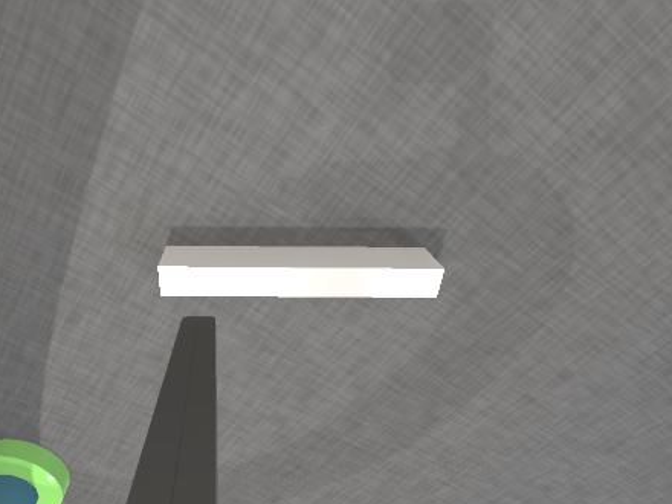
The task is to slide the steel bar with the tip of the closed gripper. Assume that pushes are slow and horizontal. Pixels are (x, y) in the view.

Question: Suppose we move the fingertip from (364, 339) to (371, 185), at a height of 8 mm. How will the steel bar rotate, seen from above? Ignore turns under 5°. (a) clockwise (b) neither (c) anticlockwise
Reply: c
